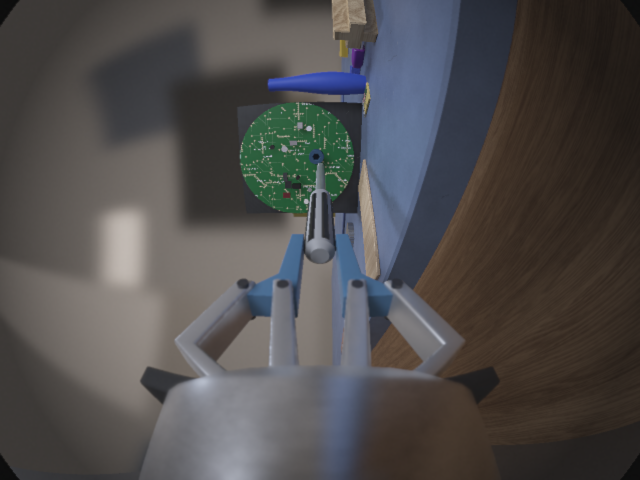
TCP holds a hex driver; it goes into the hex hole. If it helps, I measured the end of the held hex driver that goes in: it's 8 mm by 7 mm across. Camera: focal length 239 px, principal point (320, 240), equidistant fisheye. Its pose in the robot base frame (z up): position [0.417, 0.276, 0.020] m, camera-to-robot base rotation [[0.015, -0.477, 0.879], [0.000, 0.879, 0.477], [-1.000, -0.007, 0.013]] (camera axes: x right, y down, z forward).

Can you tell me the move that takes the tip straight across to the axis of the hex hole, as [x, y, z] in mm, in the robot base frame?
[0.0, -5.3, 5.5]
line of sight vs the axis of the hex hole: 9 deg
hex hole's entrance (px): (316, 157)
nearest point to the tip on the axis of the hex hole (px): (315, 161)
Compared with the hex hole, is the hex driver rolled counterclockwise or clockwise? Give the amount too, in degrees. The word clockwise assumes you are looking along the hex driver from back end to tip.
Can't tell exactly from this view: probably between 9 deg clockwise and 27 deg counterclockwise. A closer look or another angle would help.
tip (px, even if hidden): (320, 165)
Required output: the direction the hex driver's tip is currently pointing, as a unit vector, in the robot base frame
[1.00, -0.09, 0.01]
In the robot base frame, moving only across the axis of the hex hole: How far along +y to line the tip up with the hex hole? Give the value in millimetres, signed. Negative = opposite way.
-5.3
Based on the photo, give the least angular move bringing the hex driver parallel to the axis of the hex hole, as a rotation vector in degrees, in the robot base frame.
[0, 0, 5]
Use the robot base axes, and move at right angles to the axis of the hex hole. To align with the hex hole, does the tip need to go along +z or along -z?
+z
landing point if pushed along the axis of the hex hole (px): (321, 161)
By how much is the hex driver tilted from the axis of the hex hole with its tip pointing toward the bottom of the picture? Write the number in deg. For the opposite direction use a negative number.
-5
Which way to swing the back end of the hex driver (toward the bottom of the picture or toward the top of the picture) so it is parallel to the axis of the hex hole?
up
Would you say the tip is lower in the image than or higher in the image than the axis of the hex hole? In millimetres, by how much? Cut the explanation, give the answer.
5.3 mm lower
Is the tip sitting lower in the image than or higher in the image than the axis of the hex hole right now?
lower
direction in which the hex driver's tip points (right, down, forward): [0.01, -0.56, 0.83]
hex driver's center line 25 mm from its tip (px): (320, 172)
